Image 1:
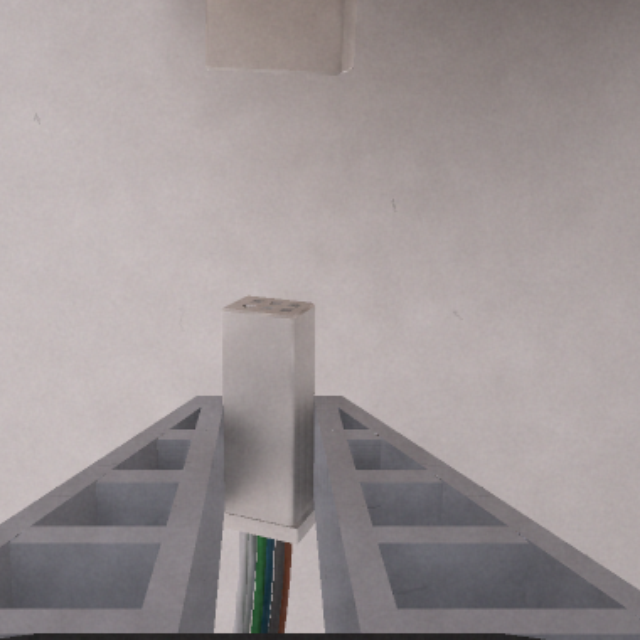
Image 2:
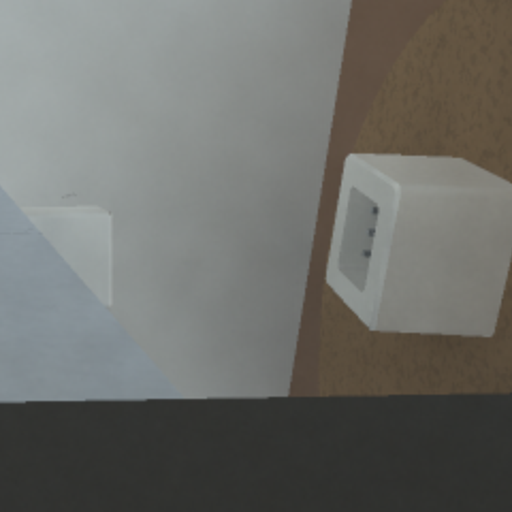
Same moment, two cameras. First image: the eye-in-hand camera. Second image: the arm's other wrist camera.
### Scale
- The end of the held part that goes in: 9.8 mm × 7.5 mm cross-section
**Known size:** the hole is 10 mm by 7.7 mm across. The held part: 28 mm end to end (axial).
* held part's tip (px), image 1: (268,305)
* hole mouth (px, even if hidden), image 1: (282,69)
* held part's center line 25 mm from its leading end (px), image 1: (268,496)
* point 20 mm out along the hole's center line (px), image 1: (276,228)
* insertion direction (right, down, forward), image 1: [0.03, -0.97, -0.24]
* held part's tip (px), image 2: (105,255)
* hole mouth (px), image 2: (357,238)
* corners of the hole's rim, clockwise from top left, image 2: (351,184), (379,205), (363,294), (337,267)
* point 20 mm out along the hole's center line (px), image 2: (171,229)
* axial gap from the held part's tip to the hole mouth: 28.0 mm
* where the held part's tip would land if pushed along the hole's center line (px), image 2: (383,269)
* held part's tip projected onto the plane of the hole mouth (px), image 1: (276,73)

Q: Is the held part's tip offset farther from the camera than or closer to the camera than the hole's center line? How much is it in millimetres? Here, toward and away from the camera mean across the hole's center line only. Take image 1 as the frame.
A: closer, 7.2 mm

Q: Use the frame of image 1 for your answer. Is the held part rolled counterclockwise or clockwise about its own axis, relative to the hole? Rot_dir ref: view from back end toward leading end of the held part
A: counterclockwise

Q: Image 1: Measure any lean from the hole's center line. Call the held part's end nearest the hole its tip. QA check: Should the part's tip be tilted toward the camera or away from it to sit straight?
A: The tip should be tilted 4° toward the camera.

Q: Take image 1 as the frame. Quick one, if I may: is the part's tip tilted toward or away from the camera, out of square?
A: Away

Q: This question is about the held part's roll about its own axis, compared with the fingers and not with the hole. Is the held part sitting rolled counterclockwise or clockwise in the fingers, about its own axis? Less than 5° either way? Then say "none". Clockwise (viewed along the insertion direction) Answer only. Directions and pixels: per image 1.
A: counterclockwise
